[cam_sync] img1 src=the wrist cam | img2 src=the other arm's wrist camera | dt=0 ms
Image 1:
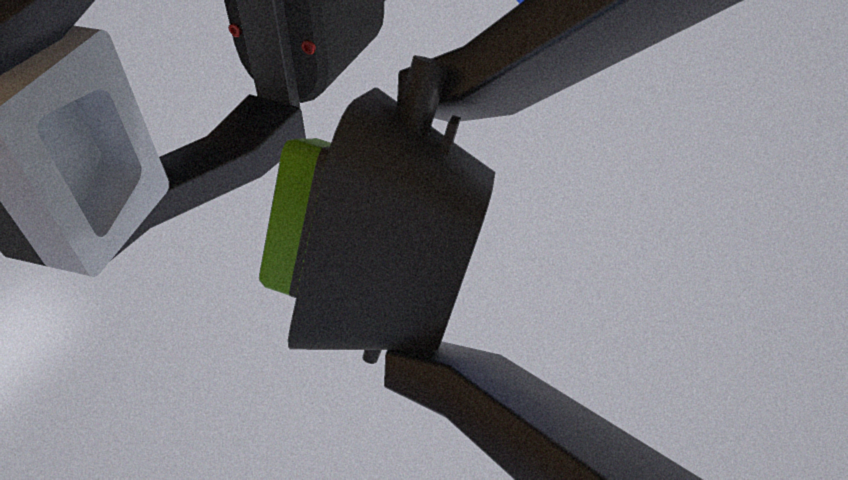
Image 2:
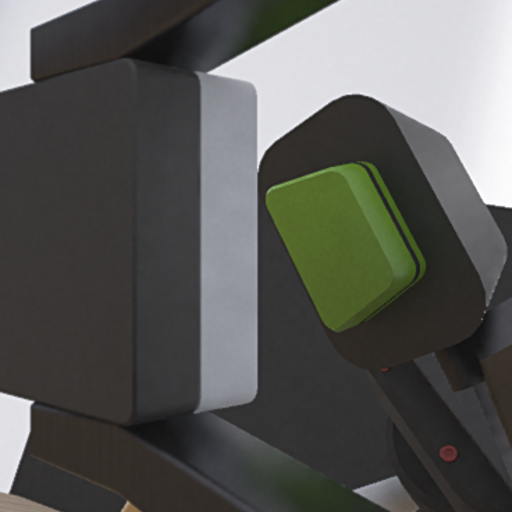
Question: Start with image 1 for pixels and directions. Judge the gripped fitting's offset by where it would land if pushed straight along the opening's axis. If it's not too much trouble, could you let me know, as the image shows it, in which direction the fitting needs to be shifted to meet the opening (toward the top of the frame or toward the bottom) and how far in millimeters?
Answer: Toward the top of the frame, 2 mm
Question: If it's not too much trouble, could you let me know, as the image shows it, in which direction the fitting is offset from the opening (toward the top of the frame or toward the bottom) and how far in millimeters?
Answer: Toward the bottom of the frame, 2 mm
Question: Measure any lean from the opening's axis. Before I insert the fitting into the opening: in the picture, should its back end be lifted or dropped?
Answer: Lifted
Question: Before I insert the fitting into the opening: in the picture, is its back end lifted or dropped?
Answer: Dropped
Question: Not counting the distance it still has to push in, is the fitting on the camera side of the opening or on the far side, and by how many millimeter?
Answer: On the camera side, 2 mm.
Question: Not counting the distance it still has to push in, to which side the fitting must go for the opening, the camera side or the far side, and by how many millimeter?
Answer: To the far side, 2 mm.
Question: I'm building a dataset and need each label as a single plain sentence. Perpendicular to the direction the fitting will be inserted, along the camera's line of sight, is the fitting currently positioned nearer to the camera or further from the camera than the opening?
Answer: It is positioned nearer to the camera.
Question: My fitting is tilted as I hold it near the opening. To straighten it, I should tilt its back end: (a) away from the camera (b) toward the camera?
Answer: b
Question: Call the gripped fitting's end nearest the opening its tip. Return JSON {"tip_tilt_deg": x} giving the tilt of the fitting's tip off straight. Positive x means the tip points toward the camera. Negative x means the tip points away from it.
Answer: {"tip_tilt_deg": 6.4}
